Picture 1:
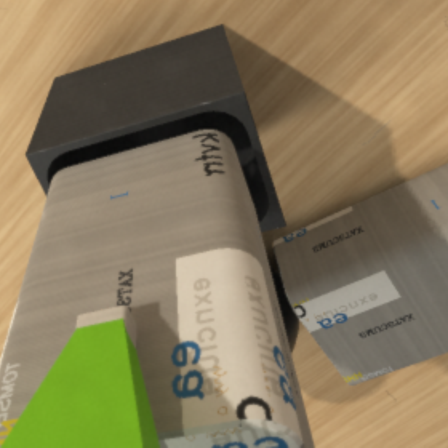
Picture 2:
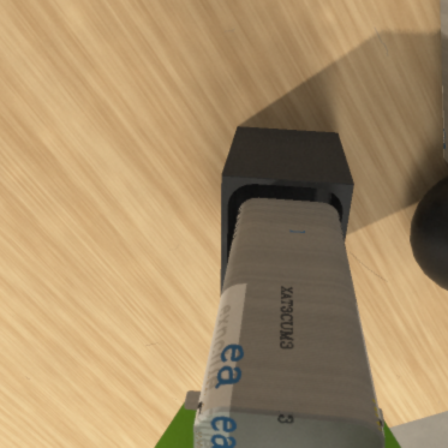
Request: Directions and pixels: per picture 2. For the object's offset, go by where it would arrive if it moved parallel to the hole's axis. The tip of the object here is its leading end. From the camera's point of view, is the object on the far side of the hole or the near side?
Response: The far side

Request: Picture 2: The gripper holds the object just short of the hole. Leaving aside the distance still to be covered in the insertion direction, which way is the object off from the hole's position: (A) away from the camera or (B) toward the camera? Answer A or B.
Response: A

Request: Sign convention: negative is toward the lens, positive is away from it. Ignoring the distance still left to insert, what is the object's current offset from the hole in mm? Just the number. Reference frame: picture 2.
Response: 2

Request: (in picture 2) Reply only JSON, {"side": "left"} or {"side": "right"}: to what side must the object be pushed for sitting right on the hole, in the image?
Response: {"side": "left"}

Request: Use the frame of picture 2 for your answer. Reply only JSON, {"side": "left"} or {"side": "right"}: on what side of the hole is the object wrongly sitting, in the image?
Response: {"side": "right"}
